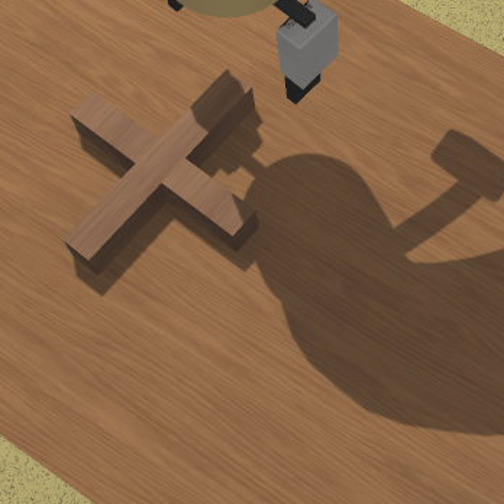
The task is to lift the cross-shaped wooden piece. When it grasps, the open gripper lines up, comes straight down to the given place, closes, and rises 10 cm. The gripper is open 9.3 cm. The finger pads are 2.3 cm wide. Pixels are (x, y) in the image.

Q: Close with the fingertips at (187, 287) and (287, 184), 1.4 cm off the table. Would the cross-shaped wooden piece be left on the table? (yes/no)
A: no
